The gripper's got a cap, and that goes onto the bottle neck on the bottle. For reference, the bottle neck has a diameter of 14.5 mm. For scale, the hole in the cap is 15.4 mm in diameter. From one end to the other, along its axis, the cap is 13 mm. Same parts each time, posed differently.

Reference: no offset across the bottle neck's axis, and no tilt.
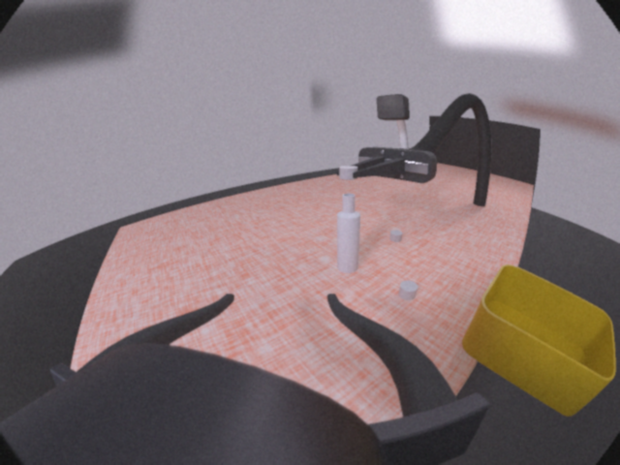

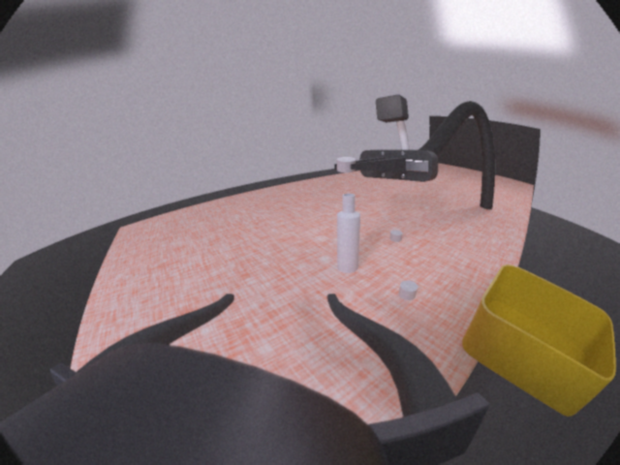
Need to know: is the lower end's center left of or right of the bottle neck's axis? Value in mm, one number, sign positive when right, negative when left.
-2
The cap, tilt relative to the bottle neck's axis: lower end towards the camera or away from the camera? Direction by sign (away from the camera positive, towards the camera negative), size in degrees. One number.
9.4
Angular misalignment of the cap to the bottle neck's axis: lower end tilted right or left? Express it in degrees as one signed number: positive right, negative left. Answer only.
-1.3

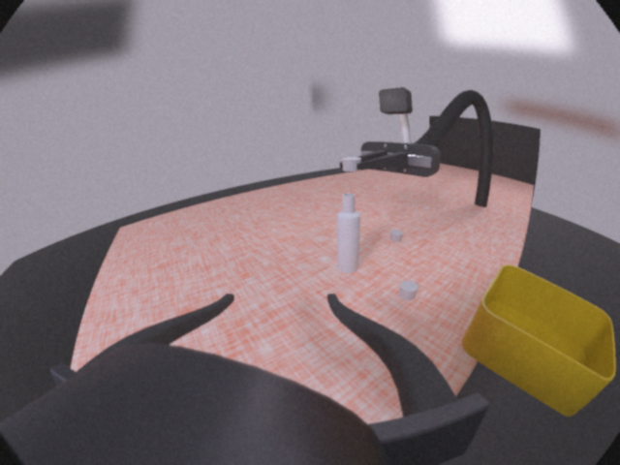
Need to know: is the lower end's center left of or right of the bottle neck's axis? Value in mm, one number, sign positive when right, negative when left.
4
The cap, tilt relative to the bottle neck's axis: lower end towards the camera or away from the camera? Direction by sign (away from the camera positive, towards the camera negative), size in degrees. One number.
2.0
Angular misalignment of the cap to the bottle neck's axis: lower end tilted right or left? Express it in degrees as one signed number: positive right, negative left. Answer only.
1.4

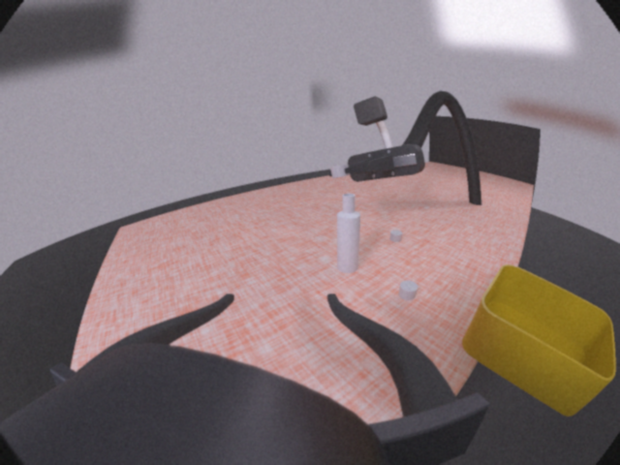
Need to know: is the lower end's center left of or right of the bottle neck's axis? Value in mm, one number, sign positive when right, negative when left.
-8
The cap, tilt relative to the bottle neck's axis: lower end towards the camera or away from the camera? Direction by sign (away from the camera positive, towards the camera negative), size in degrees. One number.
-8.8
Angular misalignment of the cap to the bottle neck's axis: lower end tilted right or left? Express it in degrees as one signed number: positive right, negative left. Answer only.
10.7

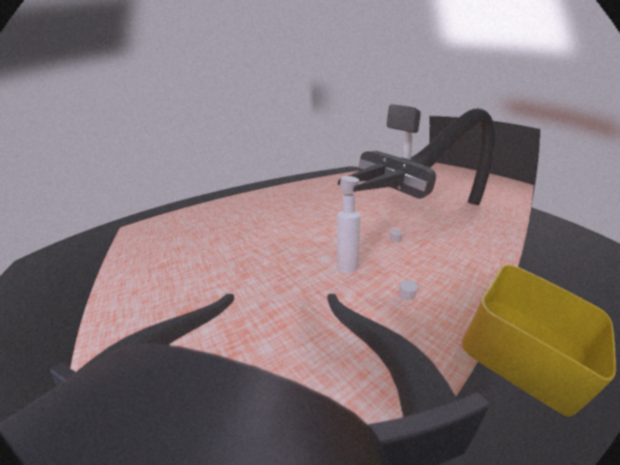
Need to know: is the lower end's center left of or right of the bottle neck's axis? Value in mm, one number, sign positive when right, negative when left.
0
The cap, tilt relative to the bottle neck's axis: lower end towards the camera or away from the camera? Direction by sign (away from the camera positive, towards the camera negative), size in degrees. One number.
5.7
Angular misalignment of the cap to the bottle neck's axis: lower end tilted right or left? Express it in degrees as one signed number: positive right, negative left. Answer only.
-9.2
